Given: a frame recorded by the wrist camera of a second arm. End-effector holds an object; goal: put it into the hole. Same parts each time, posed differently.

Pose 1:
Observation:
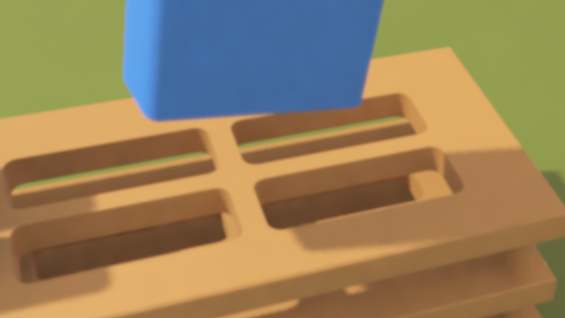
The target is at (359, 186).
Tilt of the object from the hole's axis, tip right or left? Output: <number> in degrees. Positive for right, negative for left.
-12
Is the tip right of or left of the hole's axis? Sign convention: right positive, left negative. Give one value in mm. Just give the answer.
-17.7
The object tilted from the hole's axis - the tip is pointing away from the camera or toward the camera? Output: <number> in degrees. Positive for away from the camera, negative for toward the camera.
-4
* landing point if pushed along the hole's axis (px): (259, 202)

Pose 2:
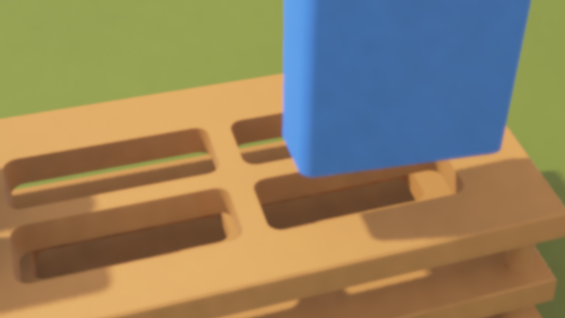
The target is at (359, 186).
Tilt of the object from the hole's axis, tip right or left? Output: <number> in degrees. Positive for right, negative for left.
-4
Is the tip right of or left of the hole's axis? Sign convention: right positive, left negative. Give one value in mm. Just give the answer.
5.8
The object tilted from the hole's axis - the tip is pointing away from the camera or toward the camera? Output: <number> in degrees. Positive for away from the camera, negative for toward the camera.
-2
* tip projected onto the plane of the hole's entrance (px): (392, 198)

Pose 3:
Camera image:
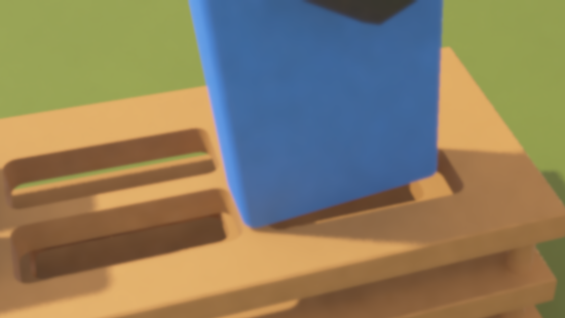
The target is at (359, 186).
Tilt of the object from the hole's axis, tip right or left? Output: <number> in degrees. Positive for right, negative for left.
2
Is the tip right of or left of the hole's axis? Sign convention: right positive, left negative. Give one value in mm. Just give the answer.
-4.6
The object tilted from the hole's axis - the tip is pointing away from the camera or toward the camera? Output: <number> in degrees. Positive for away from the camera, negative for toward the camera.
6
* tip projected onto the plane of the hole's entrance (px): (333, 187)

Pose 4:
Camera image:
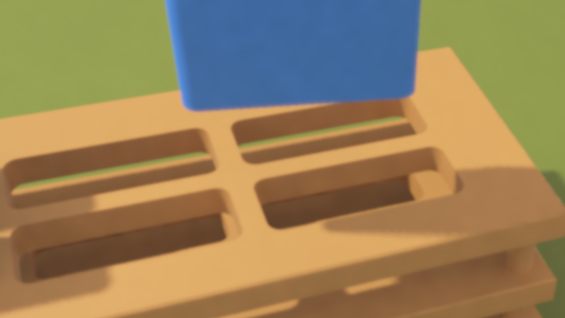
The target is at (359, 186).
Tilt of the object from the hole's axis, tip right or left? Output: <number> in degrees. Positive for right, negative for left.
-1
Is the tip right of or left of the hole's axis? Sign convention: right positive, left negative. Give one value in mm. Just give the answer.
-9.5
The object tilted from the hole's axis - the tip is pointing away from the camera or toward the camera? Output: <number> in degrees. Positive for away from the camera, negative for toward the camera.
4
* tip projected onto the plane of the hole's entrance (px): (306, 200)

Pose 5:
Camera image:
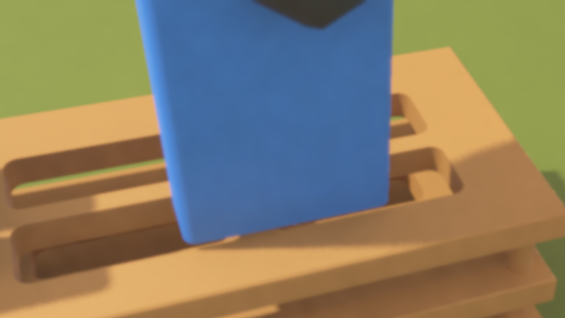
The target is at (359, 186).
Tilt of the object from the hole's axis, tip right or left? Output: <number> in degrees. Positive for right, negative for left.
0
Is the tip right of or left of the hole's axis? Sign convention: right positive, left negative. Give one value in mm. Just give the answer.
-13.7
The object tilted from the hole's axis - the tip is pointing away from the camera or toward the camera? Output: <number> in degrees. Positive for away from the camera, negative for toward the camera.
0
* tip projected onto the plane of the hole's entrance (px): (282, 205)

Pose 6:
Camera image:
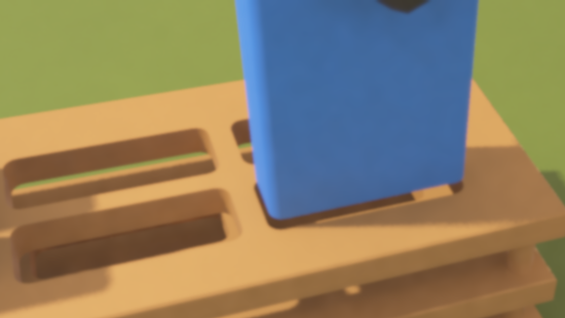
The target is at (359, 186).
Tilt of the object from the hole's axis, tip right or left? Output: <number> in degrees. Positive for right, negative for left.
0
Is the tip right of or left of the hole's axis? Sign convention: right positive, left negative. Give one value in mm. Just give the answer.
0.2
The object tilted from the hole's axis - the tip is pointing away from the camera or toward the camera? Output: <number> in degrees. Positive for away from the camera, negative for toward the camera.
0
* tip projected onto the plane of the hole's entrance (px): (360, 185)

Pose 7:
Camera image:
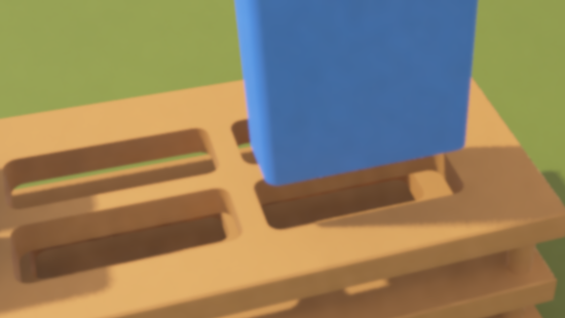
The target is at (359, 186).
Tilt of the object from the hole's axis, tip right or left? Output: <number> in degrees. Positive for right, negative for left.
0
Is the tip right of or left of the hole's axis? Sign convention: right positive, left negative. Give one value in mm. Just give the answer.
0.0
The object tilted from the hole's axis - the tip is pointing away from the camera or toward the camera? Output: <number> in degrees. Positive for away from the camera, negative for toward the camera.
0
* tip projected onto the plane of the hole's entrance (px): (359, 186)

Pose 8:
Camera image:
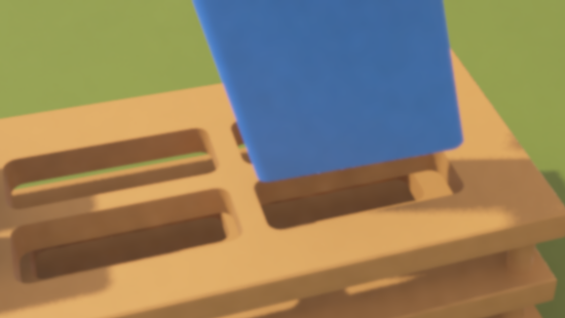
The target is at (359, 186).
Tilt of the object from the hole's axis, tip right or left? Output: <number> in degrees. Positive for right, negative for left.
11
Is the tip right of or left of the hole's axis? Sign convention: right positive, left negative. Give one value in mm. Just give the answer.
0.0
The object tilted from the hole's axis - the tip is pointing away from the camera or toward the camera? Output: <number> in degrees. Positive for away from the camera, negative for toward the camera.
1
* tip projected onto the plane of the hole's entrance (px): (359, 185)
